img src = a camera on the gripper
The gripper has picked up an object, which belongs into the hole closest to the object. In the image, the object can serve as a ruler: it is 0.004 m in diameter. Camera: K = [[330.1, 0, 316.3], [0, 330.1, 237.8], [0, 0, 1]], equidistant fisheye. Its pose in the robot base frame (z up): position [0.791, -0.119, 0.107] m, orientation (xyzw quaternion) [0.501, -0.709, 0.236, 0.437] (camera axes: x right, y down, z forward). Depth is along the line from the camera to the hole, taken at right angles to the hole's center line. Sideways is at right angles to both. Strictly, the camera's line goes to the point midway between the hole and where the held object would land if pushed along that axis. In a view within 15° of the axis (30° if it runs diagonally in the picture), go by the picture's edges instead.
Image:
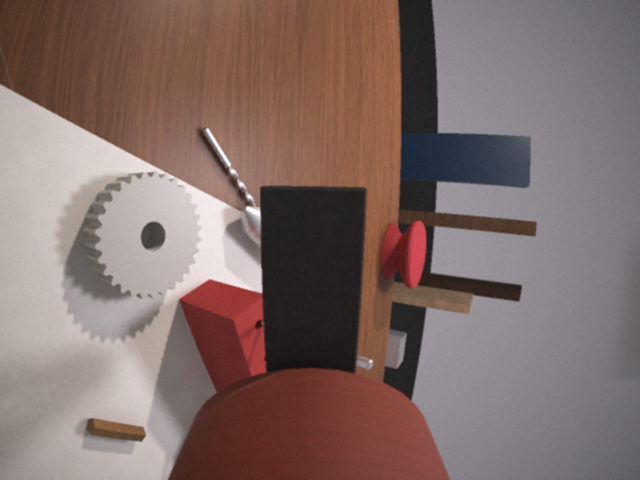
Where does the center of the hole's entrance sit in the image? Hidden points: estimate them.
(258, 325)

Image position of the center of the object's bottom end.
(264, 324)

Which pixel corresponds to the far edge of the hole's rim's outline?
(262, 326)

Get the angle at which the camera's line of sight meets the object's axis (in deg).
47.9

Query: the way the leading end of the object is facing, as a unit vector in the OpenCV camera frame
[-0.79, -0.12, 0.61]

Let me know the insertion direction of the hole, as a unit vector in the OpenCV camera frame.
[-0.86, -0.10, 0.51]

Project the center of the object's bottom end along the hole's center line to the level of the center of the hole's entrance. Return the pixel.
(260, 323)

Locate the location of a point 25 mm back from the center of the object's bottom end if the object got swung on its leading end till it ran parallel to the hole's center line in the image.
(308, 338)

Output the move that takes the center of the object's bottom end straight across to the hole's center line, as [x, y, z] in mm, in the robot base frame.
[-0.2, 1.6, 0.0]

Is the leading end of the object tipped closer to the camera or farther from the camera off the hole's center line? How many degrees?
5.9° farther

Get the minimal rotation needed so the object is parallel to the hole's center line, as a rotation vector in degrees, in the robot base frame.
[7, -2, 0]

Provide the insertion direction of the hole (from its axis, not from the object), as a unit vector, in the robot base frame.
[0.00, 0.00, -1.00]

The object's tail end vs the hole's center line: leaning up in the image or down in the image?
Down

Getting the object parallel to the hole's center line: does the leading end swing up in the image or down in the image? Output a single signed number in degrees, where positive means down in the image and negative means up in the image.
3.7

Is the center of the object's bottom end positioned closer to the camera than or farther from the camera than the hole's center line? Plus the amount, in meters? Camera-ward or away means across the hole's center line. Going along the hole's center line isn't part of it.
0.001 m farther

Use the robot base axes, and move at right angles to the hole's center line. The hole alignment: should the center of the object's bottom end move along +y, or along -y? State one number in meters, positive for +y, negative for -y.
0.002

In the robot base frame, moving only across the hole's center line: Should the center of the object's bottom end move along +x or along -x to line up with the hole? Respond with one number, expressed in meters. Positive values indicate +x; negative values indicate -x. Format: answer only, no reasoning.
0.000
